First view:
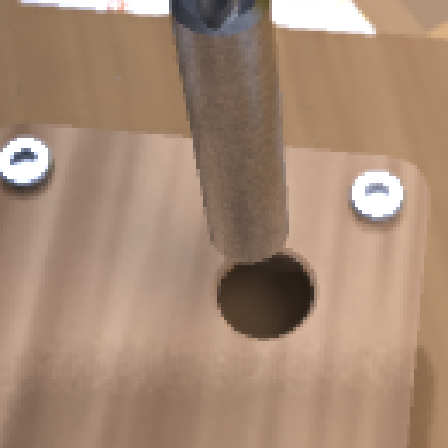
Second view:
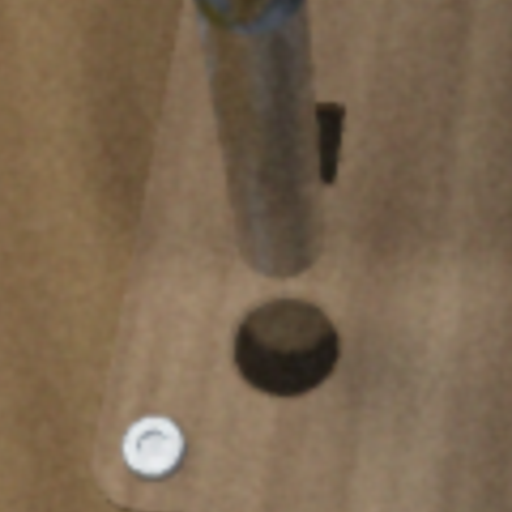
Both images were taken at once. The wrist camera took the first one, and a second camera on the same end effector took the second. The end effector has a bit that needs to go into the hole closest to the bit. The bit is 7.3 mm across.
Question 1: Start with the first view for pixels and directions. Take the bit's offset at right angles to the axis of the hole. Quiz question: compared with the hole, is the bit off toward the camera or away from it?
Toward it
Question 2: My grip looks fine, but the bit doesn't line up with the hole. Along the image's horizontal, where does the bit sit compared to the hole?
To the left of it.
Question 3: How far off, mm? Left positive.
1 mm
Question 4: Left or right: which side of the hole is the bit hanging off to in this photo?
left
